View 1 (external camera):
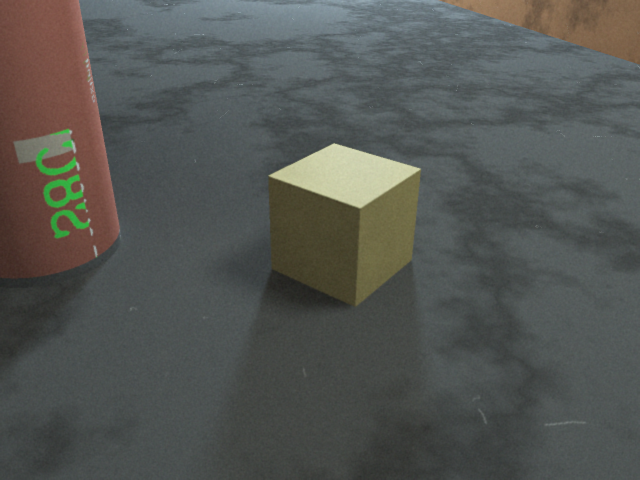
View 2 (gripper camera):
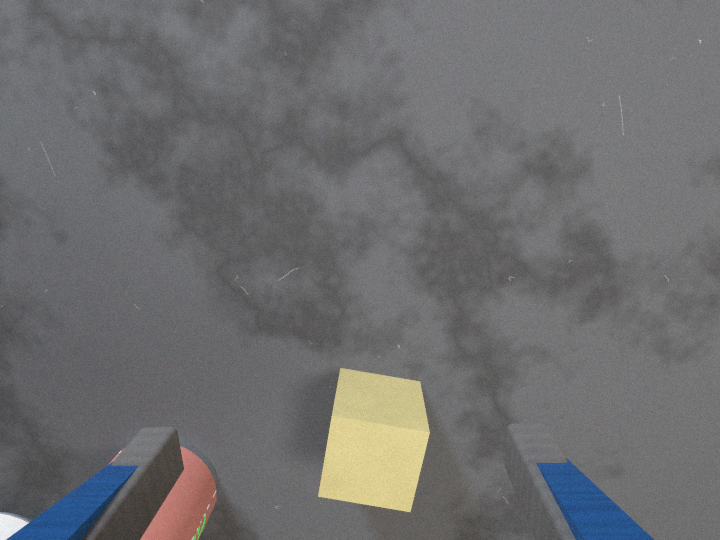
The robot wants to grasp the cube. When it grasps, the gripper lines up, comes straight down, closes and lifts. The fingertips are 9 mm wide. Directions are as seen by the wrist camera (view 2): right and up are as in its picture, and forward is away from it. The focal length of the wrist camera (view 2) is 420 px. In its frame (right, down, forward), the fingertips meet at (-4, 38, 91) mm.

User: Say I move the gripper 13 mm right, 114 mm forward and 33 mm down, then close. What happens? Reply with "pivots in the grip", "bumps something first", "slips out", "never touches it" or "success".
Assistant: success

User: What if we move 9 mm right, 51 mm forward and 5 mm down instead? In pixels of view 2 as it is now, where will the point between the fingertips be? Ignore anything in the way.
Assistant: (375, 398)
